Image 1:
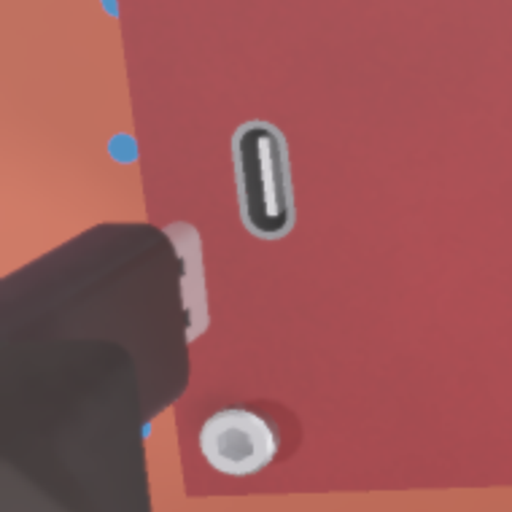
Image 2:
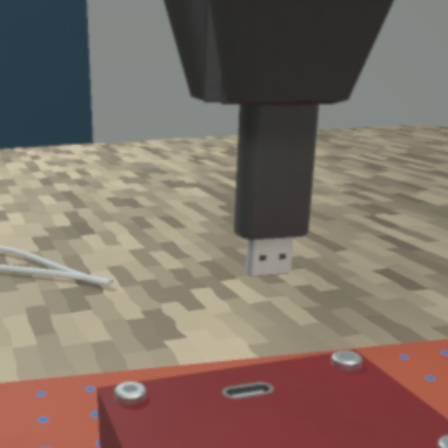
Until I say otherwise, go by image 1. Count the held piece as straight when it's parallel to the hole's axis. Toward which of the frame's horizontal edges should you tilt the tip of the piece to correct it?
Toward the top edge
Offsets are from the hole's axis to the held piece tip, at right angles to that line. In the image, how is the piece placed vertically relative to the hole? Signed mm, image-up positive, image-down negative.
+0.8 mm
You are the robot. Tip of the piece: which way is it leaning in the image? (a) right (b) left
a
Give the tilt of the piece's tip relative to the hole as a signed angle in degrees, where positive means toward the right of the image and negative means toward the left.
+2°
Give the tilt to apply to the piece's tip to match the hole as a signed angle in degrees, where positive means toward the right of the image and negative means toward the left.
-2°
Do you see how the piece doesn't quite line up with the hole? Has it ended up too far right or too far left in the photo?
It's ended up too far right.
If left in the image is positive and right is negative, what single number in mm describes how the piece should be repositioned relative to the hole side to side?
+4.5 mm
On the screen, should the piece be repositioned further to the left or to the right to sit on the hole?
It should be repositioned further to the left.
